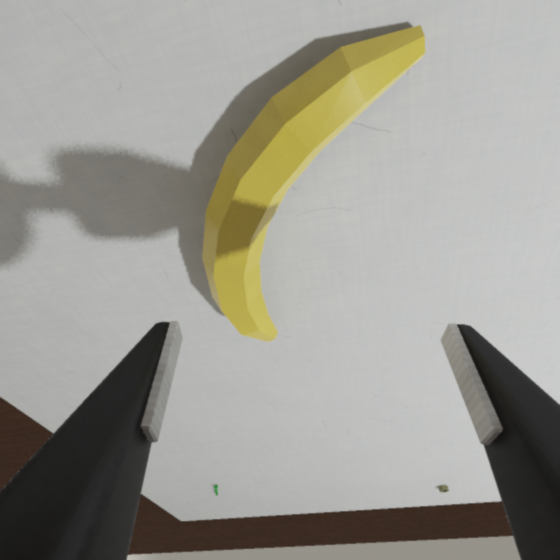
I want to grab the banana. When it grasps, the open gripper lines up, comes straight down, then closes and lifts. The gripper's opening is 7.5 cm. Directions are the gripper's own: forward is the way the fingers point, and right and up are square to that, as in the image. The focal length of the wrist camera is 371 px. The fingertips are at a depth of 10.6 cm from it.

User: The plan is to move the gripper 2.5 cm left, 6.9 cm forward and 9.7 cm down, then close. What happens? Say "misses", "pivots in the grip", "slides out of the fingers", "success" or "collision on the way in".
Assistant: slides out of the fingers
